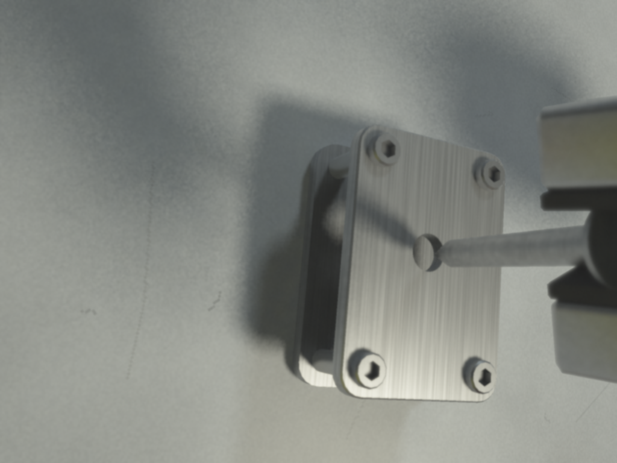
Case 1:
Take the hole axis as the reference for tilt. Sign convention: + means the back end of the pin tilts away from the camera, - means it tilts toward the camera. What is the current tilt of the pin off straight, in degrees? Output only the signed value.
-14
